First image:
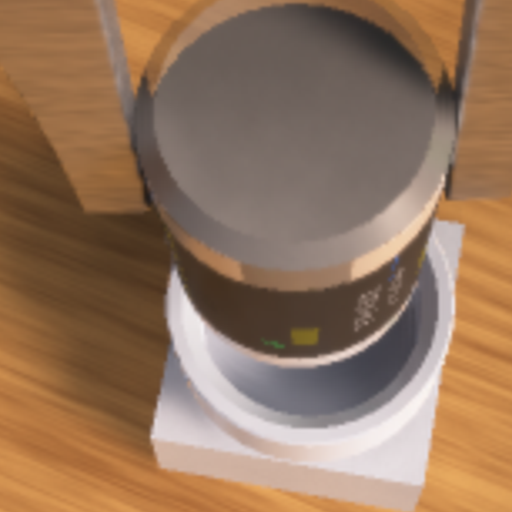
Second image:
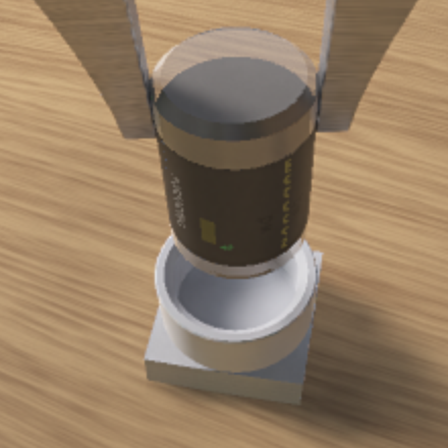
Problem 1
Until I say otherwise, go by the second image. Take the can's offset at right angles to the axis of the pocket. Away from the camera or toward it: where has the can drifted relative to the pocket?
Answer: Toward it

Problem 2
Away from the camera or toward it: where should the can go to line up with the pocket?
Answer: Away from it

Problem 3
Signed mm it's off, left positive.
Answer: -1.2 mm

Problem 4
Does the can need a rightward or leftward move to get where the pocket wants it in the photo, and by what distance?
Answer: Leftward, 1.2 mm

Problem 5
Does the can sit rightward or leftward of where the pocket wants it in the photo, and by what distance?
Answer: Rightward, 1.2 mm
